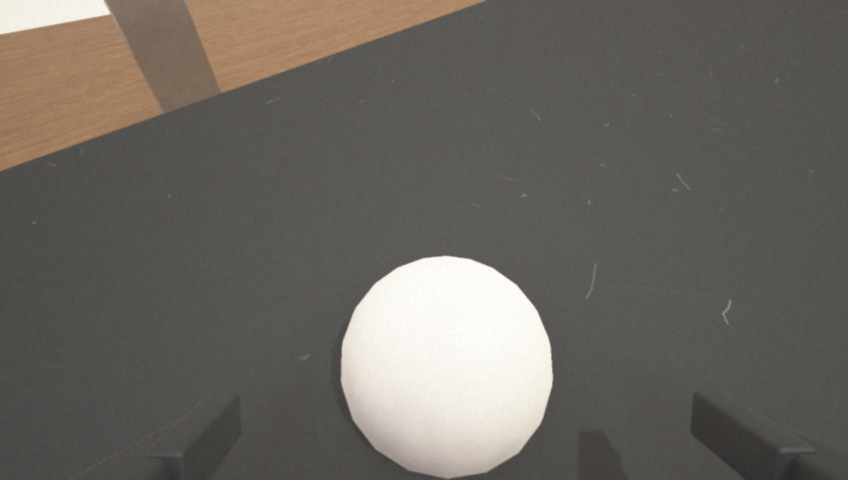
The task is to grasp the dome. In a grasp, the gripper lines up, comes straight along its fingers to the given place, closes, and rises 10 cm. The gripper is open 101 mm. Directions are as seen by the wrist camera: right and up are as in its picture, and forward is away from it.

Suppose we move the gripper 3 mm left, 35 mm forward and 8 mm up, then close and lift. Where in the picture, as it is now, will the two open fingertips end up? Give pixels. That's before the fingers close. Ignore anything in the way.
(287, 337) and (600, 337)

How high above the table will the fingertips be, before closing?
12 mm

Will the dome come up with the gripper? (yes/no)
yes

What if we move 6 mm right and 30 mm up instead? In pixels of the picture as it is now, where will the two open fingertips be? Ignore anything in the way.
(268, 280) and (716, 280)

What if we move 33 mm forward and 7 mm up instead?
(295, 340) and (612, 339)

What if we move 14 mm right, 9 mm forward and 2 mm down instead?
(315, 404) and (715, 402)

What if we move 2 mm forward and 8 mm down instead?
(247, 445) and (682, 442)
